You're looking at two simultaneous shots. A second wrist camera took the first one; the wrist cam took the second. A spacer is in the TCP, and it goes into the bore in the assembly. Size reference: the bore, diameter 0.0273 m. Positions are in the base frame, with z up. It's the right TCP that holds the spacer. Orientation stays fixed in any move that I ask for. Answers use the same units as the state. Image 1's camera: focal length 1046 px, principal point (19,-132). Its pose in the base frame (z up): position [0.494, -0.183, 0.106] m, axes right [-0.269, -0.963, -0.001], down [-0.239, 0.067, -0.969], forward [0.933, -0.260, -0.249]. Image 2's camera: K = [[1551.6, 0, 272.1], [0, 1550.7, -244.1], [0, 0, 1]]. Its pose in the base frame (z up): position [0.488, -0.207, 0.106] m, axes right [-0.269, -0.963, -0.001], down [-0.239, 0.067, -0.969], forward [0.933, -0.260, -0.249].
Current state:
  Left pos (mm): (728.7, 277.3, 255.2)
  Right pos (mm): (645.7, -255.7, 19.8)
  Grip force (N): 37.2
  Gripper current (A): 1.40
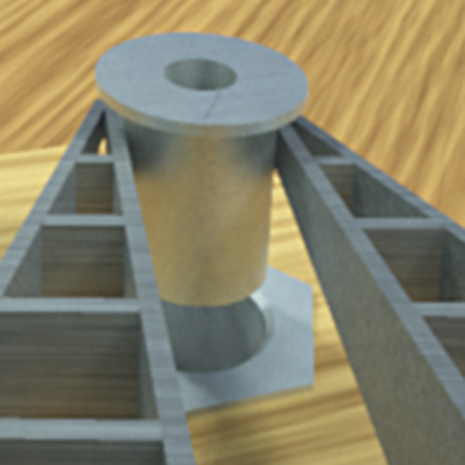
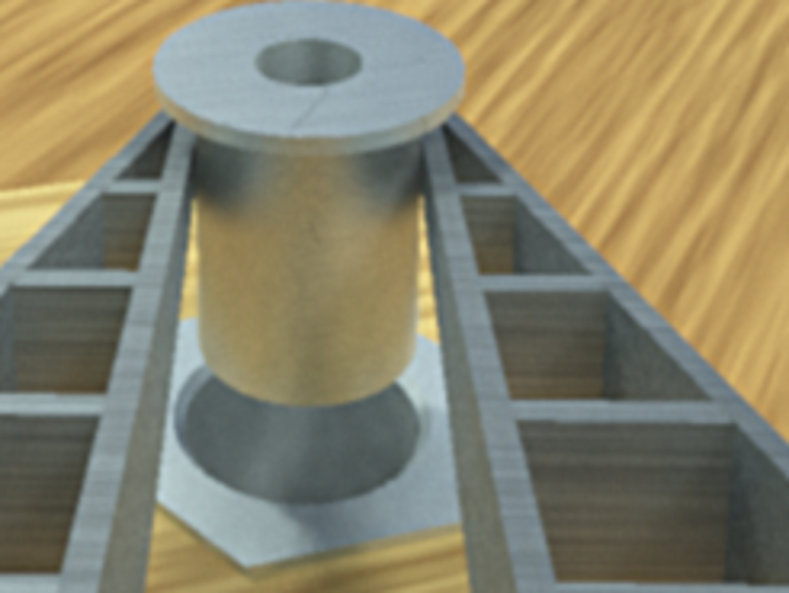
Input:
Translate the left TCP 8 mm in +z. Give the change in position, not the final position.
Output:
(0.0, 0.0, 8.0)

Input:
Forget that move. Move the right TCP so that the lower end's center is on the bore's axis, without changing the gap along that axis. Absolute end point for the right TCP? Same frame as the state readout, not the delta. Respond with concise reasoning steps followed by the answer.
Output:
Now at (645.7, -255.7, 19.8)
Move by (1.0, 0.3, 0.0)
x: 645.7 + 1.0 = 646.7
y: -255.7 + 0.3 = -255.4
z: 19.8 + 0.0 = 19.8
Answer: (646.7, -255.4, 19.8)

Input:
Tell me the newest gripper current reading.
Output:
1.40 A
